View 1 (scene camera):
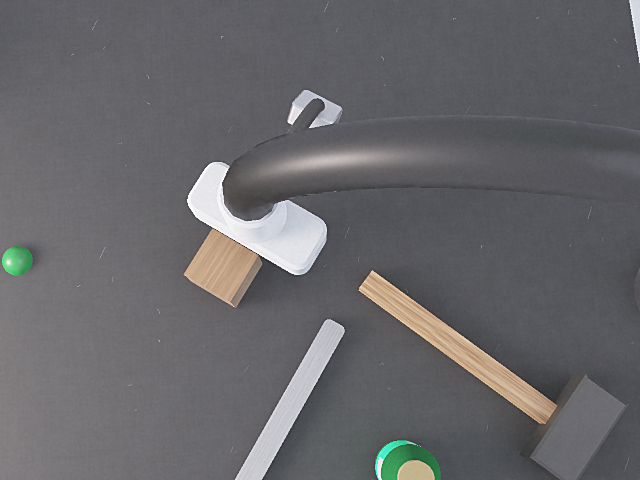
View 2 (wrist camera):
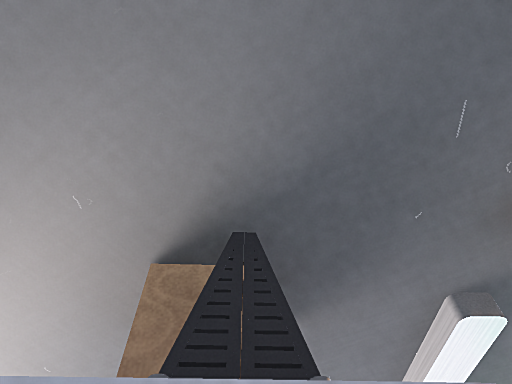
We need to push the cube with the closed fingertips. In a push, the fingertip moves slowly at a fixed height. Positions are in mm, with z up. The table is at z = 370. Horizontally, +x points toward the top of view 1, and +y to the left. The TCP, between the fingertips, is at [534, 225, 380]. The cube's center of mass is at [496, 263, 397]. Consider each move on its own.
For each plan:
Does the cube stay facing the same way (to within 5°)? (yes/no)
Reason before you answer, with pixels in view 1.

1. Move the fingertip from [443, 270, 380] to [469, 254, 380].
Center of mass: [224, 269]
Path: [219, 323] to [234, 297]
Looking along the push, its line passes 22 mm right of the center of mass.
Pushing on the right turns it counterclockwise.
Answer: no

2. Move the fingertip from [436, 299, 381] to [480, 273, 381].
Center of mass: [224, 269]
Path: [190, 329] to [216, 287]
The line of the push goes through the center of mass.
That leaves almost no lever to turn it.
Answer: yes
